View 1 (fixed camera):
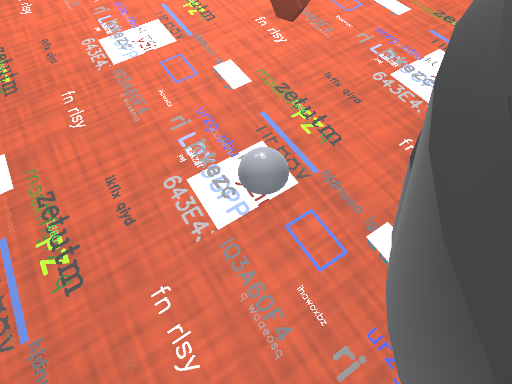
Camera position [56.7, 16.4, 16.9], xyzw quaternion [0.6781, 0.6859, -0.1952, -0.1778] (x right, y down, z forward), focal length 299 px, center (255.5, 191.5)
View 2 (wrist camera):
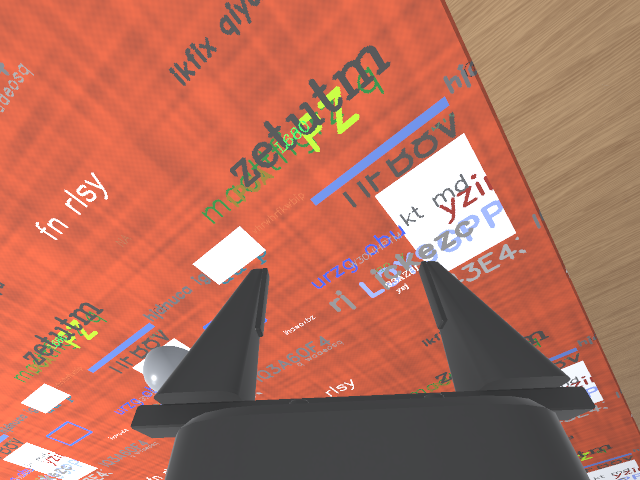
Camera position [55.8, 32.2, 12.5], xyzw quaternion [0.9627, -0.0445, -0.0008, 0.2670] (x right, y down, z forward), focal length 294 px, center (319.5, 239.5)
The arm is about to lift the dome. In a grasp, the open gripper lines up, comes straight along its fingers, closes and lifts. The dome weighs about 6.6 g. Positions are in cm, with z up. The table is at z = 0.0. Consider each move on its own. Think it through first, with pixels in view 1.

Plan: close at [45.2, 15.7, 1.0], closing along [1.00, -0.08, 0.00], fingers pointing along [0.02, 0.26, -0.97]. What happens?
Open fingertips: [247, 208] and [257, 125]
Their height above the table: 1.0 cm
Way in: clear.
The fingers overlap it by 0.6 cm from their tips.
They meet a corner or a slope.
That's too steep for friction to hold.
Answer: It slips out of the fingers as they lift.

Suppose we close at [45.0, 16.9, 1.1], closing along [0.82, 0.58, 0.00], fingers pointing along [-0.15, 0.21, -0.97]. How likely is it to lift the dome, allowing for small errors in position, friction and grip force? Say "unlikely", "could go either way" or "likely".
Open fingertips: [243, 129] and [303, 197]
Their height above the table: 1.1 cm
Way in: clear.
The fingers overlap it by 0.7 cm from their tips.
They meet a corner or a slope.
That's too steep for friction to hold.
Answer: unlikely
